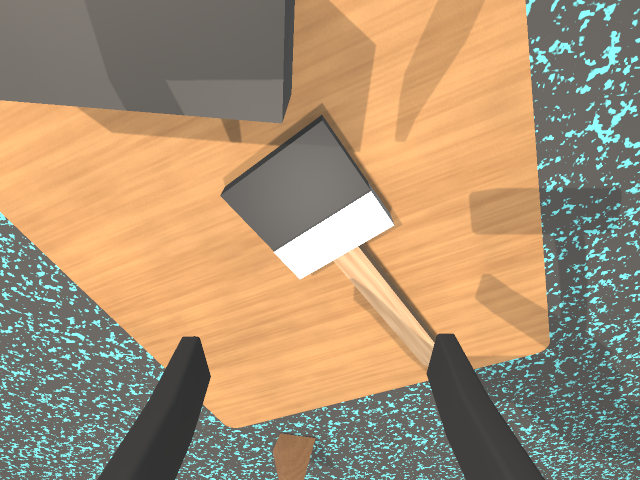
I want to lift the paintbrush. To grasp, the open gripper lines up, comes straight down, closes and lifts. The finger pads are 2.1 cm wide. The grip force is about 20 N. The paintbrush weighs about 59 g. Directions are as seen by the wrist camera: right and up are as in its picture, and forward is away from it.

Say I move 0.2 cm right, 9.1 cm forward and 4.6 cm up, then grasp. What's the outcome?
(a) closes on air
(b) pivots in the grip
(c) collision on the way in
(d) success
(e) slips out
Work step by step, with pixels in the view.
Open fingertips: (260, 227) and (385, 226)
Their height above the table: 0.6 cm
Way in: a finger hits the paintbrush at (394, 224).
Answer: c

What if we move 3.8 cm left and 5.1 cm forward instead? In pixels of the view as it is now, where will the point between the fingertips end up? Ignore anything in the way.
(240, 320)

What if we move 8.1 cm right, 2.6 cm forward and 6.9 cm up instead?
(518, 164)

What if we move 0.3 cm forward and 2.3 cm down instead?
(318, 421)
